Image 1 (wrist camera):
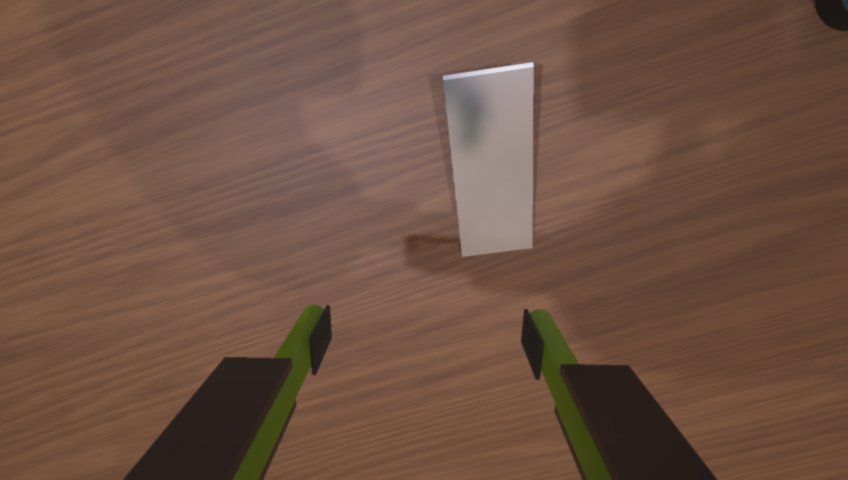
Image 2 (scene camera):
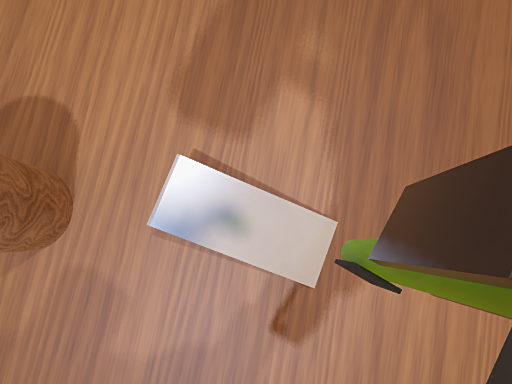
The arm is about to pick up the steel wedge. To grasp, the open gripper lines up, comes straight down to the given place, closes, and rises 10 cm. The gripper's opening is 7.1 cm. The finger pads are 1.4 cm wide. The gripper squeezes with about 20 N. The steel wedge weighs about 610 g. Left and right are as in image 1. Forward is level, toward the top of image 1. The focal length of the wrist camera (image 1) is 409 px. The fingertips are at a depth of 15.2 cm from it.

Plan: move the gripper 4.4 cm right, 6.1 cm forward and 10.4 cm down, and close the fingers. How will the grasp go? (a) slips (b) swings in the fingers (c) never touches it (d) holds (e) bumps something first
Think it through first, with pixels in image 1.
Open fingertips: [443, 135] and [568, 137]
Their height above the table: 0.8 cm
Way in: clear.
The fingers overlap it by 1.6 cm from their tips.
Width at the pads: 4.4 cm
Once gripped, the pads press on it head-on.
Weight: about 610 g
Center of mass: [489, 145], 0.5 cm horizontally from the middle of where it's gripped
The pads can hold that.
Answer: d
